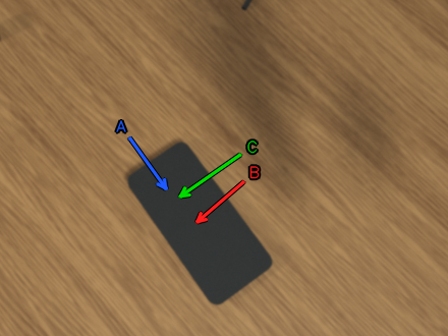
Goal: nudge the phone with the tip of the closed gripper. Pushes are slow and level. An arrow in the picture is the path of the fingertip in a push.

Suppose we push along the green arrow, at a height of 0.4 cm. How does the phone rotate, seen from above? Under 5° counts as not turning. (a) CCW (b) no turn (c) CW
a
